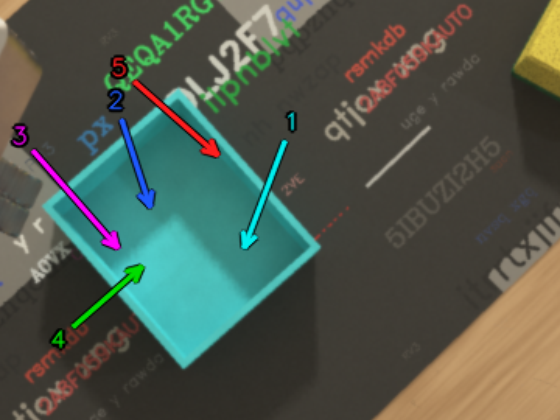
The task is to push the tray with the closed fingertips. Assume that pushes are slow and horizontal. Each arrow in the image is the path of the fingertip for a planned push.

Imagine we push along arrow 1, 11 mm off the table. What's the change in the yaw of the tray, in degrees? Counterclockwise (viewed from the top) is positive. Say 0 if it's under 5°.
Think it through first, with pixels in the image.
The push goes from (284, 142) to (244, 246).
In the image, it goes mostly down.
The center of mass is at (183, 231).
The push's line passes right of the center of mass.
Pushing down, right of the center of mass, turns it clockwise.
Answer: -22
